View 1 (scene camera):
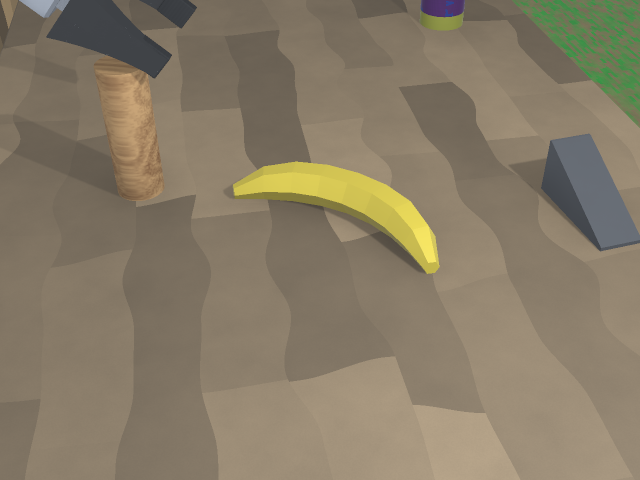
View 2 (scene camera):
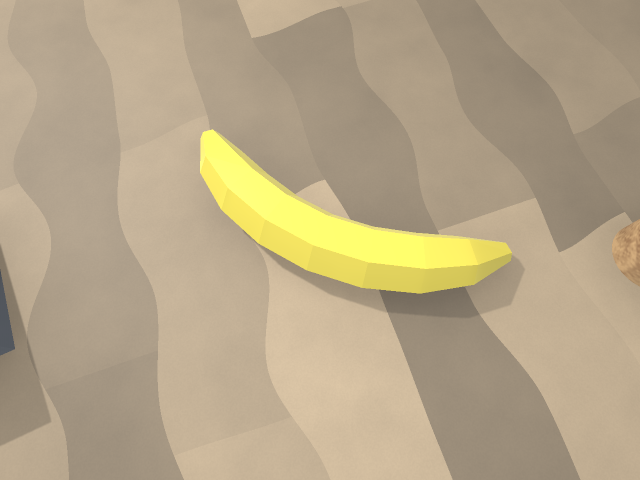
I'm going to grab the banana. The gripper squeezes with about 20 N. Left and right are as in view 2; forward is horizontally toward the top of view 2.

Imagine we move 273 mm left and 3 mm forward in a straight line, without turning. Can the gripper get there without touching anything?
Yes.
